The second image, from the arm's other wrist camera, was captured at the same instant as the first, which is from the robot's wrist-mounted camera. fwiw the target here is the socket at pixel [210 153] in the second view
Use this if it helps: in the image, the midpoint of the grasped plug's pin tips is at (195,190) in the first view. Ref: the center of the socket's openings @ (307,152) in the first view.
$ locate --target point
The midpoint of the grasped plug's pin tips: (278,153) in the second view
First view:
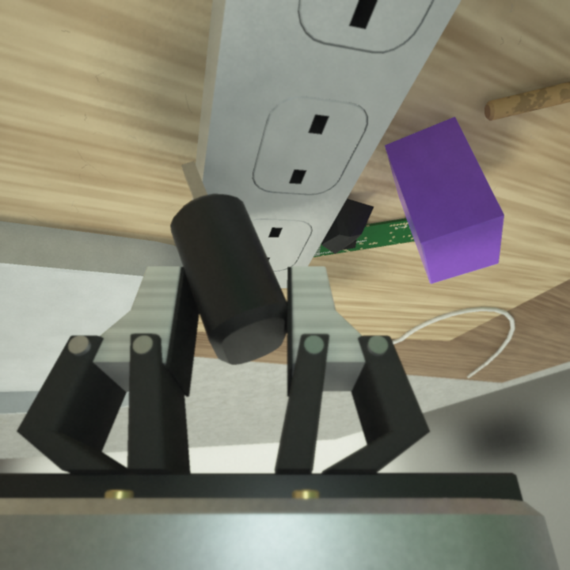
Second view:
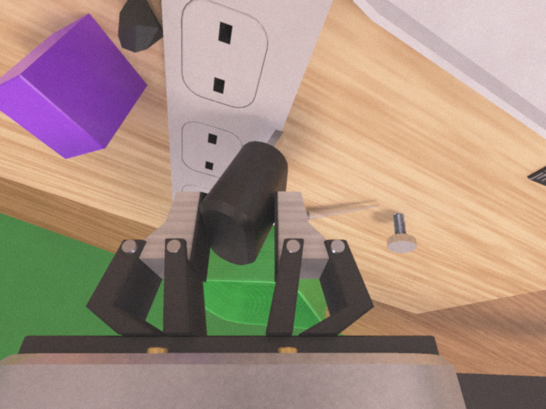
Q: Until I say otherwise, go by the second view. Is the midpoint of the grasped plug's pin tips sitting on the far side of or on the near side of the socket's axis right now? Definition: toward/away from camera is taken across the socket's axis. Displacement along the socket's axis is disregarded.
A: near side
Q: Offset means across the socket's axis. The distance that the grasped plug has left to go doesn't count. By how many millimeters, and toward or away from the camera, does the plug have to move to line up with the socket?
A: 18.4 mm away from the camera.
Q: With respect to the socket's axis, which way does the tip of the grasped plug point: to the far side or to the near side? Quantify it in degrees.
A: far side, 1°
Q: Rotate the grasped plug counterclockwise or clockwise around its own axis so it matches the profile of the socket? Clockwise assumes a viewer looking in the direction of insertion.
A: clockwise
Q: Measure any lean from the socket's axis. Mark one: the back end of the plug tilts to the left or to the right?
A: left
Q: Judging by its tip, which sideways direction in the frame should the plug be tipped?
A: Left
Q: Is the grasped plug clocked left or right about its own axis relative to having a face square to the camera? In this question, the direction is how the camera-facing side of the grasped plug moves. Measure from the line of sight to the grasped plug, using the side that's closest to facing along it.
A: left
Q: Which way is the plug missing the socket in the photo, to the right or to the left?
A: It's missing it to the right.
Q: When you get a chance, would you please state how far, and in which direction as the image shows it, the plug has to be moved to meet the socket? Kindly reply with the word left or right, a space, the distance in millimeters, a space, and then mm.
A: left 33.7 mm
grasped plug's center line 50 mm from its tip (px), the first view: (248,325)
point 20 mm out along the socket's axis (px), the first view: (319,201)
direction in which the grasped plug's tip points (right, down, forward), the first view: [-0.38, -0.85, 0.36]
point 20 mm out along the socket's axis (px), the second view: (200,181)
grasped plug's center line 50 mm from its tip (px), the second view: (232,229)
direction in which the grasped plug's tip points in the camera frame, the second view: [0.38, -0.71, 0.59]
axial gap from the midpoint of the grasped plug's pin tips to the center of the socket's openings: 0.28 cm
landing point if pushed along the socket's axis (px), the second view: (279,149)
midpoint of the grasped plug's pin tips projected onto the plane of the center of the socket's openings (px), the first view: (194,184)
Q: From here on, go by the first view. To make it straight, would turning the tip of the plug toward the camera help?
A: No
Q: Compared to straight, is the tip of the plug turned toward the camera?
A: Yes
